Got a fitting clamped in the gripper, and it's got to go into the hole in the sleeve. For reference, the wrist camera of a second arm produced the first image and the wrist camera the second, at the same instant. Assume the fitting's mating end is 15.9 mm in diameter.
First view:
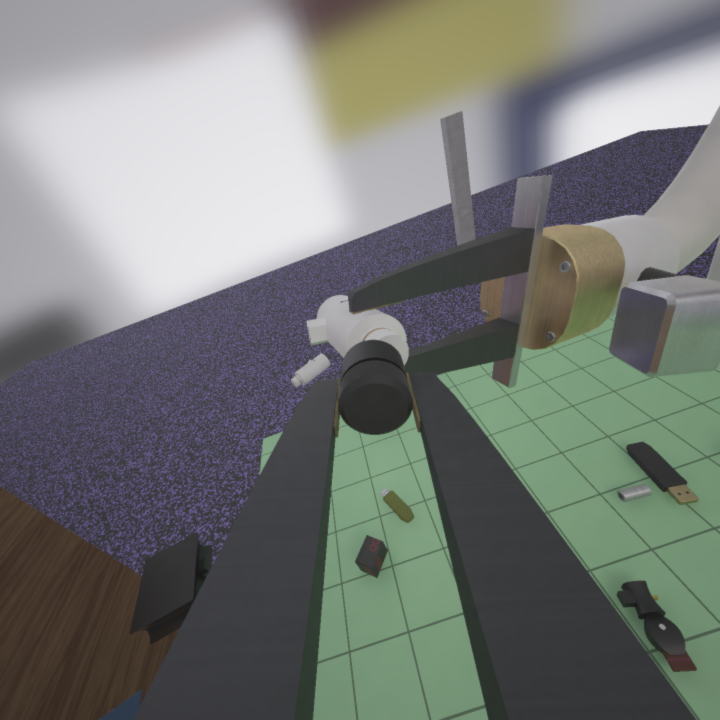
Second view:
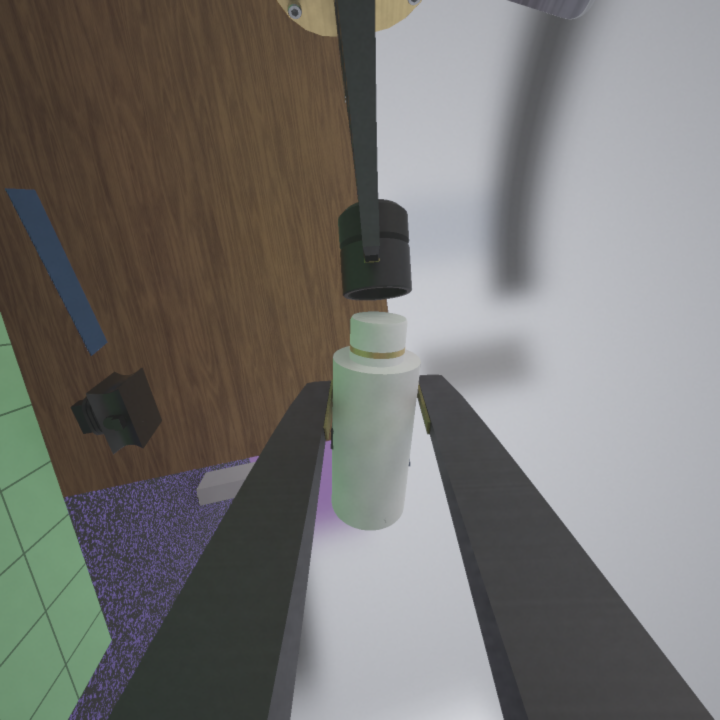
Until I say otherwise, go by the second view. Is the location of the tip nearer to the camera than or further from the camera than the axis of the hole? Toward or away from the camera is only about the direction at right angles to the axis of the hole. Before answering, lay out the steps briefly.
The second view: tip at [379, 317], hole at [377, 294]
The first view: tip at [389, 355], hole at [372, 367]
Let g be the gap along the axis, d the offset away from the second view's camera, and s the offset to the right in the second view
s ≈ 0.2 mm
In the second view it looks 6.3 mm out along the axis: 0.98 g + 0.19 d = 6.3
In the first view it looks 6.4 mm across the axis (right is positive): -1.0 d + 0.03 s = 6.4
Solving: g = 7.7 mm, d = -6.4 mm
So: nearer
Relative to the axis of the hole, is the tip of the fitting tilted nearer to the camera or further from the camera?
nearer
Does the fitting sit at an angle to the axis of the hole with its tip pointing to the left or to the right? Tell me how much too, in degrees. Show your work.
Tip at [379, 317]
50 mm back along its center line: [370, 464]
If it were straight, that would be at [390, 494]
The difference has a component of 19.8 px to the left
At about 3.25 px/mm, that's 19.8 / 3.25 = 6.1 mm
Its tail end leans asin(6.1 / 50) = 7° that way, so its tip points to the right
So: right, 7 degrees
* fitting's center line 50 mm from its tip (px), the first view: [348, 325]
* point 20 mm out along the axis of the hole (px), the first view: [370, 342]
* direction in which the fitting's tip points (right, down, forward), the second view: [0.04, -0.93, -0.36]
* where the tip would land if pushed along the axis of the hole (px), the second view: [377, 289]
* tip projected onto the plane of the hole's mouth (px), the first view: [391, 365]
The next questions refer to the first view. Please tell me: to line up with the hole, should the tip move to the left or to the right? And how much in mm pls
left, 6.4 mm
